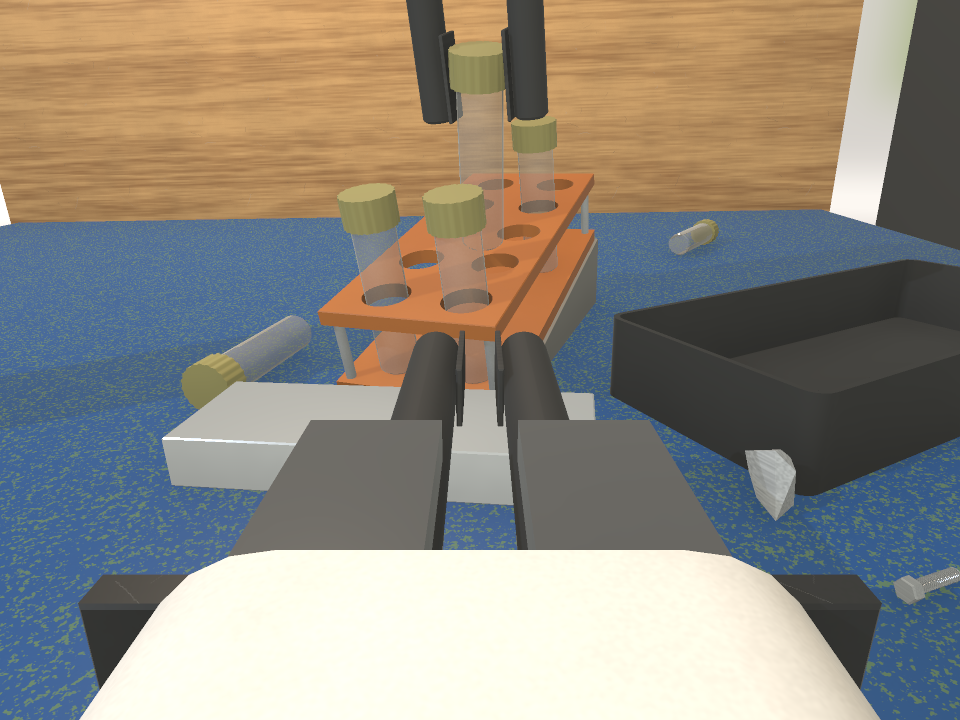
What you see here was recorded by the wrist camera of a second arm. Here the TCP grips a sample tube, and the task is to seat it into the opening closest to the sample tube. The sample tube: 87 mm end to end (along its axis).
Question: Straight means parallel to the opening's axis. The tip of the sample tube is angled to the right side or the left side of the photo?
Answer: It is angled to the left side.
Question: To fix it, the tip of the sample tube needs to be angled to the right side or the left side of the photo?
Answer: It needs to be angled to the right side.
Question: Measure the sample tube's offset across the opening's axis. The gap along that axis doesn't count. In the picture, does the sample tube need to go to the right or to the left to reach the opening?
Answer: It needs to go to the right.
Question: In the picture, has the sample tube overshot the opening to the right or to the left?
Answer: It has overshot to the left.
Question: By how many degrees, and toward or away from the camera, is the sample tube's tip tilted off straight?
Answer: 7 degrees, away from the camera.
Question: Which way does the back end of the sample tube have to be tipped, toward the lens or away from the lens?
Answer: Away from the lens
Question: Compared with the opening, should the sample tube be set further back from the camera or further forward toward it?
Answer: Further forward
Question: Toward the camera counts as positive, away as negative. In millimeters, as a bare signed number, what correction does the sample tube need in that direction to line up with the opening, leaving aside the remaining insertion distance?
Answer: 4.0
